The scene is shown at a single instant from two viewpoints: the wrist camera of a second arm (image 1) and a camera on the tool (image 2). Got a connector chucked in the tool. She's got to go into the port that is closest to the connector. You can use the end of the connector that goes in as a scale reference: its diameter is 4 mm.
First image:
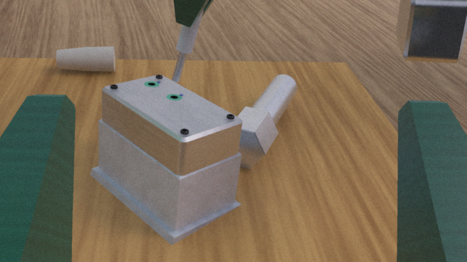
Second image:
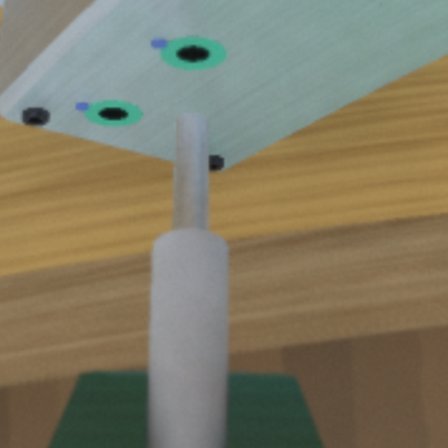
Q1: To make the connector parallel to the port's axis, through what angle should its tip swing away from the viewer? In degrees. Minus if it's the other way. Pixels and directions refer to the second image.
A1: -11
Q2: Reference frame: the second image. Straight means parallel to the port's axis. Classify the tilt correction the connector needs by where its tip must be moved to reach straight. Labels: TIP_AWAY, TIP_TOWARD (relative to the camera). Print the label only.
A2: TIP_TOWARD
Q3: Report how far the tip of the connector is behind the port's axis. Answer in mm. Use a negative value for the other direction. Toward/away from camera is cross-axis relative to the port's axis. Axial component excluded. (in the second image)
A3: 0.0
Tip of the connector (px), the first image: (175, 81)
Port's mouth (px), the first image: (174, 97)
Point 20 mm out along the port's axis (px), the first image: (176, 62)
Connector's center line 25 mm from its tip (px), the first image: (187, 37)
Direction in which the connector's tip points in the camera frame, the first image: [-0.30, 0.83, 0.47]
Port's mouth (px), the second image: (193, 53)
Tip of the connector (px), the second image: (192, 119)
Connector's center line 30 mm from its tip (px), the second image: (188, 346)
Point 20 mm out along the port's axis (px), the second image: (192, 200)
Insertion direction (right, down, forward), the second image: [0.01, -0.99, 0.13]
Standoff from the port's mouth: 9.3 mm
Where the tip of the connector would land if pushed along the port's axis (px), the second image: (192, 53)
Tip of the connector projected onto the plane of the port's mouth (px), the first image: (174, 97)
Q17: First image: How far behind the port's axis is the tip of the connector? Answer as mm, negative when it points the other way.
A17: +0.1
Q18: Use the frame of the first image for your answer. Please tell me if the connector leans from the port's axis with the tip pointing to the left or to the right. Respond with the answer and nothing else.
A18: Left
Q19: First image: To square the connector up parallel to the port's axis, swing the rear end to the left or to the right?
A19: Left
